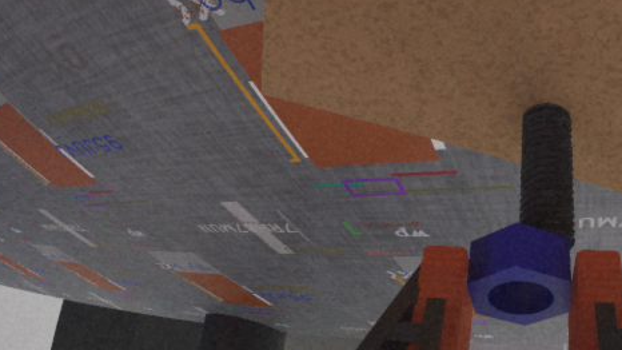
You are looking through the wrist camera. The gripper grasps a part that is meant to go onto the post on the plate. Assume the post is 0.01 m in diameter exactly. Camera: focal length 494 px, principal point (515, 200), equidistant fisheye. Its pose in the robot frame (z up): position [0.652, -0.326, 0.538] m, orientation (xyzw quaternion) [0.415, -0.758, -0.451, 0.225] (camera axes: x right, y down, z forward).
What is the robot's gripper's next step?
Tilt the part's tail end 13° away from the viewer, pivoting on its leading end. Move the part 4.2 mm to the right. Then slide it straight on.

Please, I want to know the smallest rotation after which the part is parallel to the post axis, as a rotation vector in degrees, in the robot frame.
[-7, -10, 0]

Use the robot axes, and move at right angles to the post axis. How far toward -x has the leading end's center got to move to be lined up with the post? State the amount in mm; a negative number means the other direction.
+2.3

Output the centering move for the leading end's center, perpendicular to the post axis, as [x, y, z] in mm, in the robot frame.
[-2.3, -3.5, 0.0]

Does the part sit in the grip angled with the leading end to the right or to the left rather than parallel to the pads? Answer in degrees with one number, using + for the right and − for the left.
0
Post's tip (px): (546, 244)
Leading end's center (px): (521, 255)
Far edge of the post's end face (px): (545, 255)
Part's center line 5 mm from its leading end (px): (521, 280)
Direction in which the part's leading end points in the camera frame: [0.03, -0.74, 0.67]
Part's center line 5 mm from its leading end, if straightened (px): (521, 283)
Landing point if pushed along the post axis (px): (522, 244)
